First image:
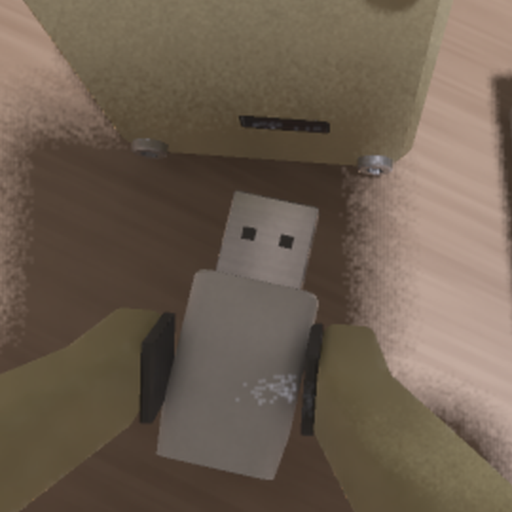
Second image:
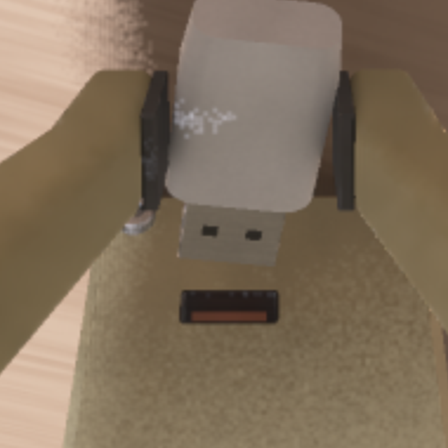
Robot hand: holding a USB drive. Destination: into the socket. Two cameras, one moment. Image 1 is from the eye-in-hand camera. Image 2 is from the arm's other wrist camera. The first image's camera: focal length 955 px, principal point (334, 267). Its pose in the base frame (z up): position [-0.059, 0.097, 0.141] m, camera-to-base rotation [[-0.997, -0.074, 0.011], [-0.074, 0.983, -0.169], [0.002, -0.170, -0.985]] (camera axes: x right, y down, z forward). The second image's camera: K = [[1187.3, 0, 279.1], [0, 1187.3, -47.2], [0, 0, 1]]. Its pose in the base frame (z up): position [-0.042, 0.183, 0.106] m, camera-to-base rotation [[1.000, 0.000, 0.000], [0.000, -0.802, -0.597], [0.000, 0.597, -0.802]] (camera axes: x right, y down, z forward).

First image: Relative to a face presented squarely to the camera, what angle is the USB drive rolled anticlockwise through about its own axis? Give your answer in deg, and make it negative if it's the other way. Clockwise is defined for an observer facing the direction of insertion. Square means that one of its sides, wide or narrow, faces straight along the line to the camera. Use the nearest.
6
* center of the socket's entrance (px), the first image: (284, 124)
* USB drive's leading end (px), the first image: (277, 202)
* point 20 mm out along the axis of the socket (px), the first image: (272, 261)
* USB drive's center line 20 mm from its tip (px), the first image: (245, 340)
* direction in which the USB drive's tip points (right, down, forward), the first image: [0.21, -0.96, 0.16]
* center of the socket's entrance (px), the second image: (229, 306)
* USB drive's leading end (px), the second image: (226, 248)
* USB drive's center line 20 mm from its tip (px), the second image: (247, 135)
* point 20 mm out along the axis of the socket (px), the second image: (225, 202)
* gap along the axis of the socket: 11.4 mm
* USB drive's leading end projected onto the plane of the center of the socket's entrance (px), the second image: (229, 306)
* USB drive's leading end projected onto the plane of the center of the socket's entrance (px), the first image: (284, 124)
